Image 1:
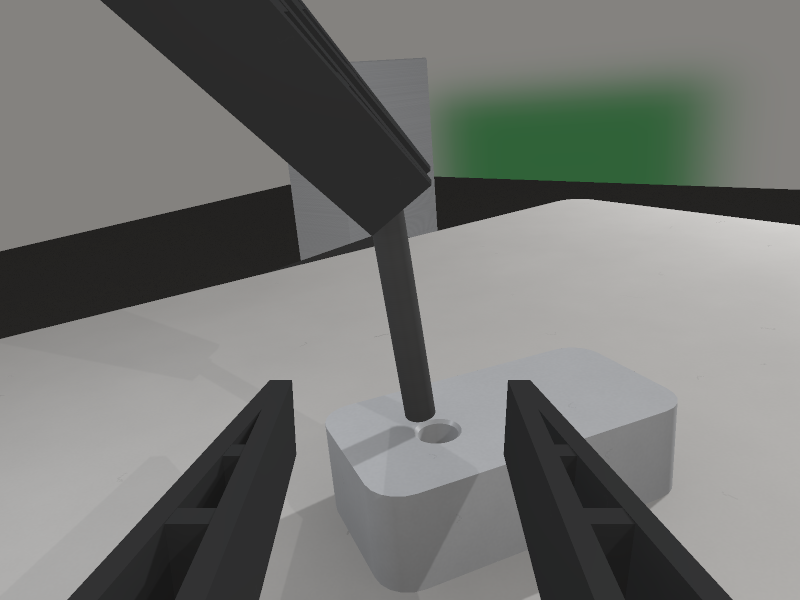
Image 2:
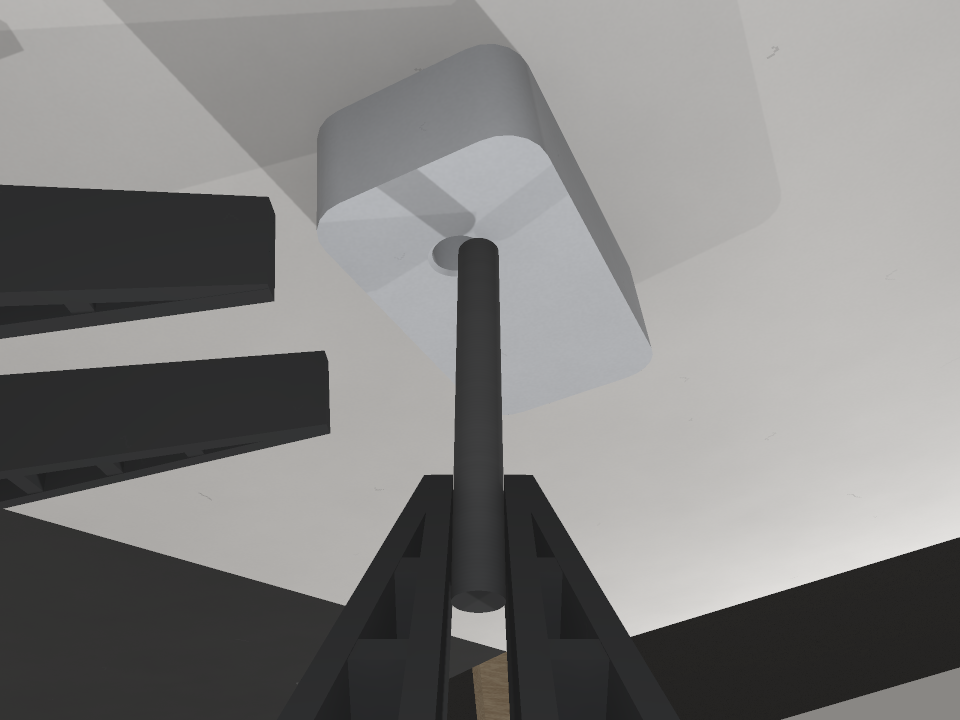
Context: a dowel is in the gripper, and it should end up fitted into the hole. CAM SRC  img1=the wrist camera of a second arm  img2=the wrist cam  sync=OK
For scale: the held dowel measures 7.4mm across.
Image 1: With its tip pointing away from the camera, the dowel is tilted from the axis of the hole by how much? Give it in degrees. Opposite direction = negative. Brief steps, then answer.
Tip at (420, 413)
30 mm back along its center line: (401, 302)
If it were straight, that would be at (411, 296)
The difference has a component of 4.3 px closer to the camera
At about 1.43 px/mm, that's 4.3 / 1.43 = 3.0 mm
Its rear end leans asin(3.0 / 30) = 6° that way, so its tip points farther from the camera
Answer: +6
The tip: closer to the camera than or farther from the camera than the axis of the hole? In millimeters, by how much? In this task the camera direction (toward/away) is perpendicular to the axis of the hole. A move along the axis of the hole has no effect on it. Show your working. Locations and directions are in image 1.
Image 1: tip at (420, 413), hole at (437, 430)
Image 2: tip at (478, 252), hole at (458, 256)
Let g be the gap along the axis, d the offset away from image 1's camera, and s the offset to the right in image 1
s ≈ -3.9 mm
In image 1 it looks 4.5 mm out along the axis: 0.86 g + 0.51 d + 0.01 s = 4.5
In image 2 it looks 3.8 mm across the axis (right is positive): 1.0 d - 0.03 s = 3.8
Solving: g = 3.1 mm, d = 3.7 mm
Answer: 3.7 mm farther
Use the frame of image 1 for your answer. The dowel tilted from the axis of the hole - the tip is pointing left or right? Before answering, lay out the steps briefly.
Tip at (420, 413)
30 mm back along its center line: (401, 302)
If it were straight, that would be at (411, 296)
The difference has a component of 9.8 px left
At about 4.43 px/mm, that's 9.8 / 4.43 = 2.2 mm
Its rear end leans asin(2.2 / 30) = 4° that way, so its tip points right
Answer: Right
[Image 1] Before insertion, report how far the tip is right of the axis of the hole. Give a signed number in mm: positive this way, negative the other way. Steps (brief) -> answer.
Tip at (420, 413), hole at (437, 430)
Gap along the axis ≈ 3.0 mm
Pushed straight in, it lands at (421, 424)
Its miss has a component of 16.1 px left
Scale that way ≈ 4.14 px/mm
Offset = 16.1 / 4.14 = 3.9 mm
Answer: -3.9
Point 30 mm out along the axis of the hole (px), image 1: (429, 313)
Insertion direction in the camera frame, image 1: [0.08, 0.94, 0.32]
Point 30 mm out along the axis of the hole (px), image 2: (474, 389)
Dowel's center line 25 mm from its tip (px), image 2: (478, 358)
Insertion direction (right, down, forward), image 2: [-0.10, -0.82, 0.56]
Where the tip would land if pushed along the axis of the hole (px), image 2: (476, 240)
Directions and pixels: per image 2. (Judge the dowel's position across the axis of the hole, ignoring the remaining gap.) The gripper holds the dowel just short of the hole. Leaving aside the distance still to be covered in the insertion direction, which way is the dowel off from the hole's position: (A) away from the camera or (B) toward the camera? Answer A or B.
B
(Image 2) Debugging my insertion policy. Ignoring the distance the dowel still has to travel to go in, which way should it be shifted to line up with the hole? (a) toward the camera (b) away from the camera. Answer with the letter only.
b
